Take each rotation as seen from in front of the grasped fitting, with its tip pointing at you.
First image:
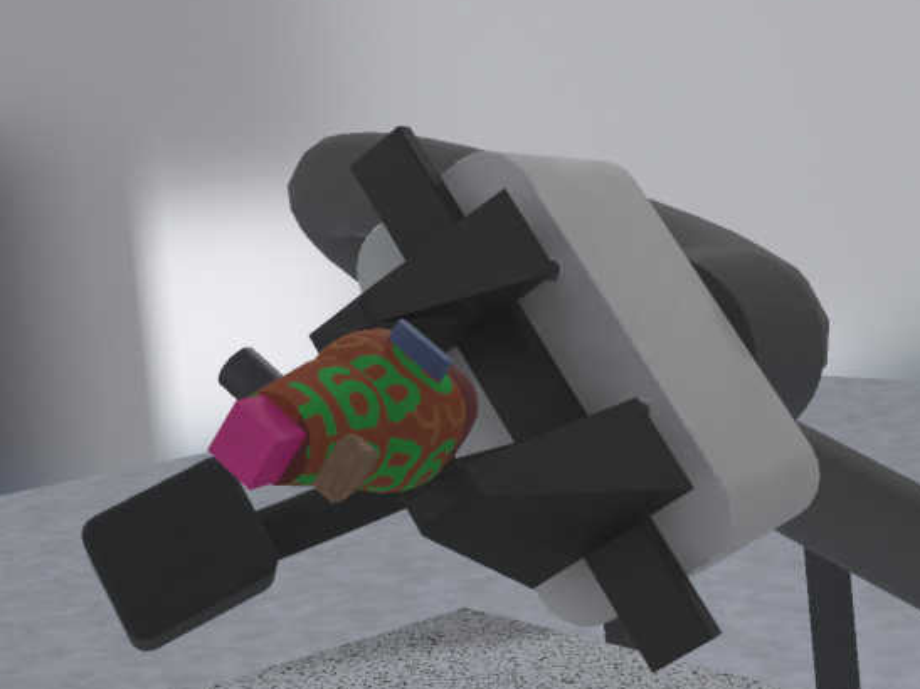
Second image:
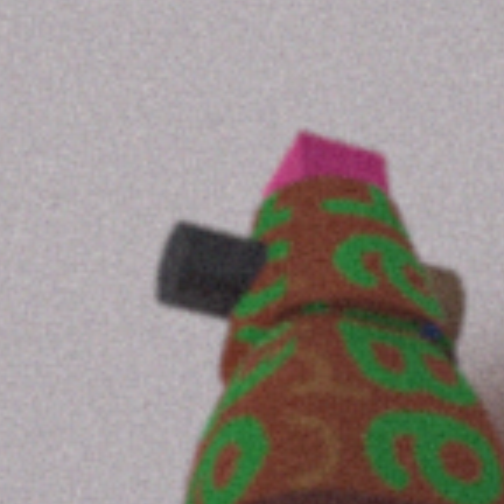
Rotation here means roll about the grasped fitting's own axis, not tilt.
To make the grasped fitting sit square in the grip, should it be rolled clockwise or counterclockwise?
Clockwise
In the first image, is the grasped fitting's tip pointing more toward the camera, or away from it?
Toward
